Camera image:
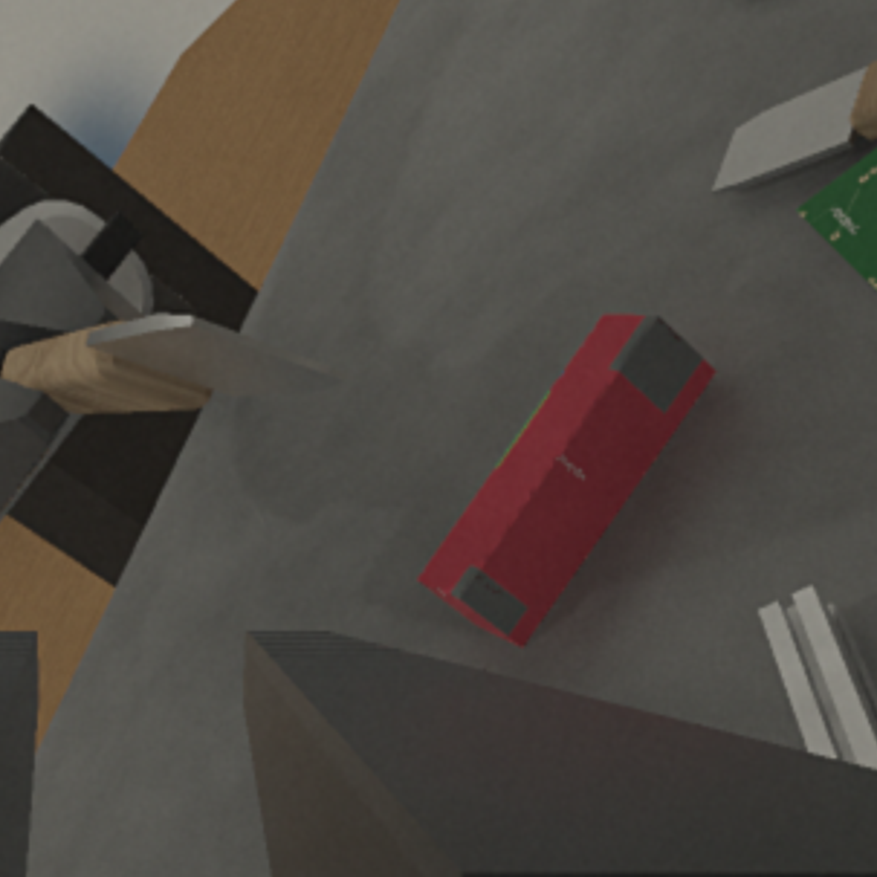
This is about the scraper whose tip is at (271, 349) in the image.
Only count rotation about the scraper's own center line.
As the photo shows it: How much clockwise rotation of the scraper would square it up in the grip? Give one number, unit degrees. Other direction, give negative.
22.6

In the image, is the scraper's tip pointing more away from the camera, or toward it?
Toward

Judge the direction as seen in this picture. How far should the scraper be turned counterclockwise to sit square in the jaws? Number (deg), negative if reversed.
-22.6
